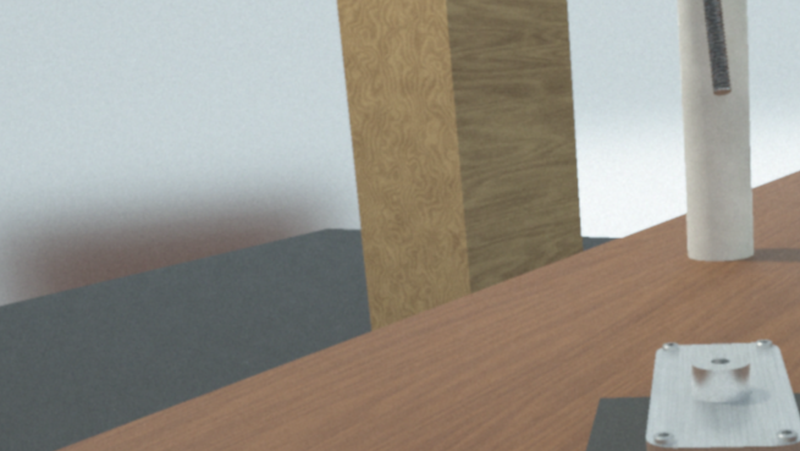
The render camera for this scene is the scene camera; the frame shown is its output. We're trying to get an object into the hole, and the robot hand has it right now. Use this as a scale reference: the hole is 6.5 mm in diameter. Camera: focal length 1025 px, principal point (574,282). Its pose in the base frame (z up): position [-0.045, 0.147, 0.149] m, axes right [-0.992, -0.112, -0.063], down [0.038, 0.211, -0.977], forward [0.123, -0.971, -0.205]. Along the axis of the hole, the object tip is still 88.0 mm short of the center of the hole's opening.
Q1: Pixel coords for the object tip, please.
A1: (722,92)
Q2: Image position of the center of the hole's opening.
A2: (720,361)
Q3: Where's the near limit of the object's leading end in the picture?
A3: (722,89)
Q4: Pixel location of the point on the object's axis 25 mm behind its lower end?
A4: (713,17)
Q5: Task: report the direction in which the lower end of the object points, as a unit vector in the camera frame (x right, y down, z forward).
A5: [0.09, 0.98, -0.16]
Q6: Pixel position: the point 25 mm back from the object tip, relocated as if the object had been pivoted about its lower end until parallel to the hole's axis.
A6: (719,10)
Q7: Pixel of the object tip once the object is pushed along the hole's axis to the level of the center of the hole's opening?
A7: (731,362)
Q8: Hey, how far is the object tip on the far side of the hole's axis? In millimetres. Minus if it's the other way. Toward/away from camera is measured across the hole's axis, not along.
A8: -1
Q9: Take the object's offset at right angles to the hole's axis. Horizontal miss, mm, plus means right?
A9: 4 mm
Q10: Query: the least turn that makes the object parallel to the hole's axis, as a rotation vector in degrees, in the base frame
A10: [-21, -4, 0]
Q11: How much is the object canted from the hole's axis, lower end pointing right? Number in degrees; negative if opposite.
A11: 4
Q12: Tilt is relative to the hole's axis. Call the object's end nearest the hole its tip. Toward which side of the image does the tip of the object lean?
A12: Right
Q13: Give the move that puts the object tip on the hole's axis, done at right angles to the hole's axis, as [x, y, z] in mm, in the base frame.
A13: [3.5, -1.2, 0.0]
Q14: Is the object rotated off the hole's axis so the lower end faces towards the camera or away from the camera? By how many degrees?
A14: towards, 21°
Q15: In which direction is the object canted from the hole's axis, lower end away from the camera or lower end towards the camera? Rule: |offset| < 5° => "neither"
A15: towards
